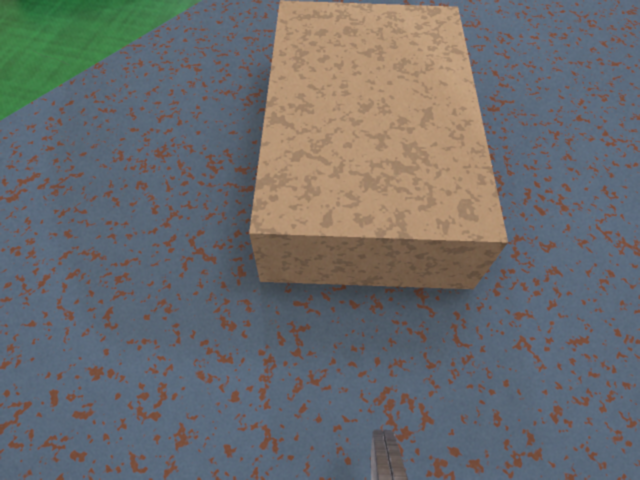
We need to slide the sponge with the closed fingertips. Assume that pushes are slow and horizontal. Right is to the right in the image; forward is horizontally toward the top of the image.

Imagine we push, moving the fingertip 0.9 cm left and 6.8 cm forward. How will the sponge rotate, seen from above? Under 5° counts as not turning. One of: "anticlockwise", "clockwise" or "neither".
clockwise

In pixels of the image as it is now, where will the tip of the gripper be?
(332, 183)

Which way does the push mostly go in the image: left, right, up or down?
up

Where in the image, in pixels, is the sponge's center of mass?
(367, 131)
